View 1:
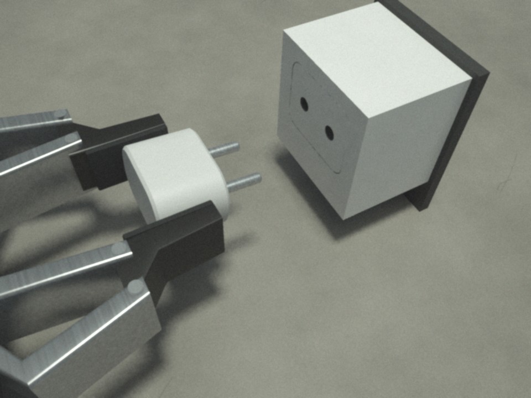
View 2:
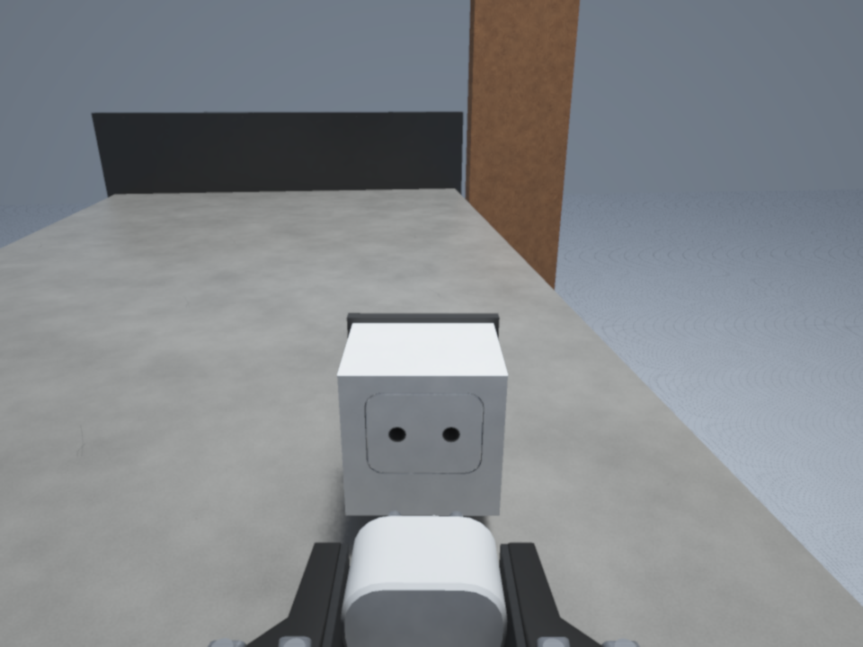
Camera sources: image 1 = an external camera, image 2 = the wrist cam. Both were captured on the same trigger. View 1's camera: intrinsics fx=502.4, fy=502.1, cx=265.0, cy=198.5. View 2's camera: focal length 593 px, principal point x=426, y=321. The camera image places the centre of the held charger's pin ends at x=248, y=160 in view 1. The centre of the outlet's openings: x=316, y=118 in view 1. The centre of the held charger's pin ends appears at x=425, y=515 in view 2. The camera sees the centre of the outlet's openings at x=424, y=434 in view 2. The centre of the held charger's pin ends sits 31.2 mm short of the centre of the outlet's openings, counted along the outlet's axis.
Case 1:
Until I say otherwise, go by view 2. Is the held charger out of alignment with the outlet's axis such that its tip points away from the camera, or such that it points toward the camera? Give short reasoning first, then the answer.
If it were straight, the held charger would be seen about 40° from end-on
It's seen about 36° from end-on
Its rear end leans 40 - 36 = 4° toward the camera, so its tip points away from the camera
Answer: Away
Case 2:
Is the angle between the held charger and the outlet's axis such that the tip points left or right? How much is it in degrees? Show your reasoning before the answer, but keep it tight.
Tip at x=425, y=515
30 mm back along its center line: x=424, y=586
If it were straight, that would be at x=425, y=593
The difference has a component of 0.9 px left
At about 3.81 px/mm, that's 0.9 / 3.81 = 0.2 mm
Its rear end leans asin(0.2 / 30) = 0° that way
Answer: 0 degrees
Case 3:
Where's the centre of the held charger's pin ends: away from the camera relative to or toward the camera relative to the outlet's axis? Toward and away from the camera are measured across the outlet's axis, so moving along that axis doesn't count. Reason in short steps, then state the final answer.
View 2: tip at x=425, y=515, outlet at x=424, y=434
View 1: tip at x=248, y=160, outlet at x=316, y=118
Let g be the gap along the axis, d the offset away from view 2's camera, and s the offset to the right in view 2
s ≈ 0.4 mm
In view 2 it looks 24.7 mm out along the axis: 0.54 g + 0.84 d = 24.7
In view 1 it looks 30.8 mm out along the axis: 0.89 g + 0.34 d - 0.3 s = 30.8
Solving: g = 31.2 mm, d = 9.4 mm
Answer: Away
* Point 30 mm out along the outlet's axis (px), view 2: x=424, y=488
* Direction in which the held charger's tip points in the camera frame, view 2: [0.01, -0.30, 0.95]
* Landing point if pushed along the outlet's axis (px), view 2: x=425, y=456
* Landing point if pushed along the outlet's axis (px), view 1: x=314, y=135
